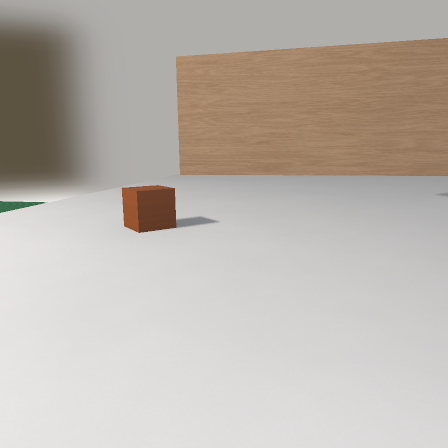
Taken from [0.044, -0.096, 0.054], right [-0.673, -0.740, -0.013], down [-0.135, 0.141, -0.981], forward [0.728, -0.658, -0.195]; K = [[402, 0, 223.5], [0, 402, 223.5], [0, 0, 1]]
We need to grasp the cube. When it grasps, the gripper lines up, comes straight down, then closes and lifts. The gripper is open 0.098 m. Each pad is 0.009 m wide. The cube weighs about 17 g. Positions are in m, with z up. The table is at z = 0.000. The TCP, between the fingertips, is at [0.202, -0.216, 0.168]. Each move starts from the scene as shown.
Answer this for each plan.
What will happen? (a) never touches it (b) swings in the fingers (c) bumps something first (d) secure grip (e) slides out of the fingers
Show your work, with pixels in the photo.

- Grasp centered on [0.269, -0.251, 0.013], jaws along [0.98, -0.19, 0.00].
Open fingertips: [145, 198] and [205, 216]
Their height above the table: 0.013 m
Way in: clear.
The fingers overlap it by 0.013 m from their tips.
Width at the pads: 0.026 m
Once gripped, the pads press on it head-on.
Weight: about 17 g
Center of mass: [148, 207], 0.013 m horizontally from the middle of where it's gripped
The pads can hold that.
Answer: d

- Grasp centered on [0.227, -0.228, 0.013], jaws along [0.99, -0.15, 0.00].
Open fingertips: [146, 208] and [229, 234]
Their height above the table: 0.013 m
Way in: a finger hits the cube at [134, 188].
Answer: c

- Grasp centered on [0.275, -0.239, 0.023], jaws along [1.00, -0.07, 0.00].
Open fingertips: [118, 187] and [190, 200]
Their height above the table: 0.023 m
Way in: clear.
The fingers overlap it by 0.003 m from their tips.
Width at the pads: 0.026 m
Once gripped, the pads press on it head-on.
Weight: about 17 g
Center of mass: [148, 207], 0.001 m horizontally from the middle of where it's gripped
The pads can hold that.
Answer: d

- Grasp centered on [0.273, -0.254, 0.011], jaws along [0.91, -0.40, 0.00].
Open fingertips: [159, 199] and [187, 221]
Their height above the table: 0.011 m
Way in: clear.
The fingers overlap it by 0.016 m from their tips.
They meet a corner or a slope.
That's too steep for friction to hold.
Answer: e

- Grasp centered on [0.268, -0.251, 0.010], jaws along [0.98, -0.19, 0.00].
Open fingertips: [146, 203] and [206, 223]
Their height above the table: 0.010 m
Way in: clear.
The fingers overlap it by 0.017 m from their tips.
Width at the pads: 0.026 m
Once gripped, the pads press on it head-on.
Weight: about 17 g
Center of mass: [148, 207], 0.013 m horizontally from the middle of where it's gripped
The pads can hold that.
Answer: d

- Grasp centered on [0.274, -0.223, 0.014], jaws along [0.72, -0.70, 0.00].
Open fingertips: [107, 224] and [147, 199]
Their height above the table: 0.014 m
Way in: clear.
The fingers overlap it by 0.013 m from their tips.
They meet a corner or a slope.
That's too steep for friction to hold.
Answer: e

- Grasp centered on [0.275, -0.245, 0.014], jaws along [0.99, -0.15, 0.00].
Open fingertips: [132, 197] and [194, 214]
Their height above the table: 0.014 m
Way in: clear.
The fingers overlap it by 0.012 m from their tips.
Width at the pads: 0.025 m
Once gripped, the pads press on it head-on.
Weight: about 17 g
Center of mass: [148, 207], 0.008 m horizontally from the middle of where it's gripped
The pads can hold that.
Answer: d

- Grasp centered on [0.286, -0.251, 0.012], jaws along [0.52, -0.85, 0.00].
Open fingertips: [121, 217] and [183, 197]
Their height above the table: 0.012 m
Way in: clear.
The fingers overlap it by 0.015 m from their tips.
Width at the pads: 0.036 m
Once gripped, the pads press on it head-on.
Weight: about 17 g
Center of mass: [148, 207], 0.002 m horizontally from the middle of where it's gripped
The pads can hold that.
Answer: d
